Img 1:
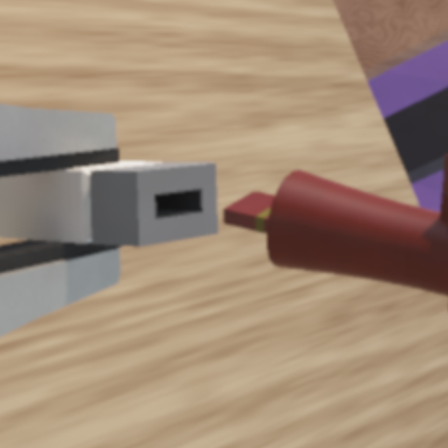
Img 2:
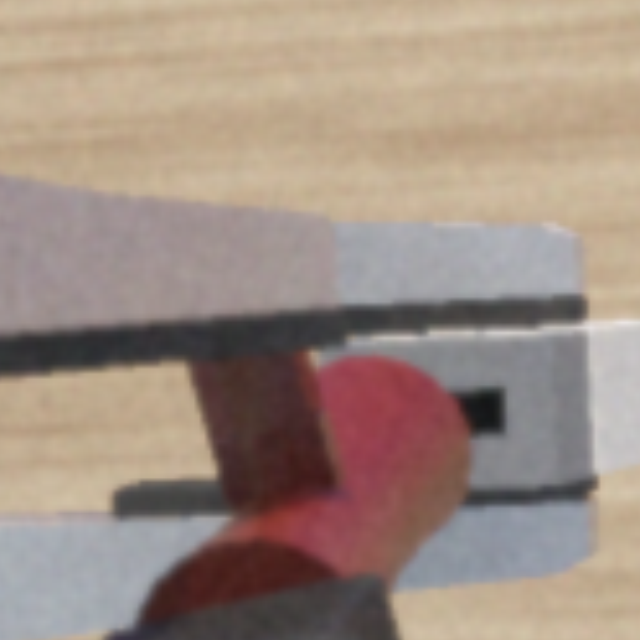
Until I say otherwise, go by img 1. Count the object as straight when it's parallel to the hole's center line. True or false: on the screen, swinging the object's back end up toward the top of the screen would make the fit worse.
False

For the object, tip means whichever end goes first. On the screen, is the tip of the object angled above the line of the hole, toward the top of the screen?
Yes

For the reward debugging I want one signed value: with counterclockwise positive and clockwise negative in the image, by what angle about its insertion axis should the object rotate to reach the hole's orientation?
-10°

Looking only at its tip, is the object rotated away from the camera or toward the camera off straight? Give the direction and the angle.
Toward the camera, 12°

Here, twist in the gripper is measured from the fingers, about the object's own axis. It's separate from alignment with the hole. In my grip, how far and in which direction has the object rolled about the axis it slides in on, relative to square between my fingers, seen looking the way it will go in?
11° counterclockwise

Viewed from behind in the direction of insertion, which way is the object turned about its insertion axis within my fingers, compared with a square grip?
Anticlockwise
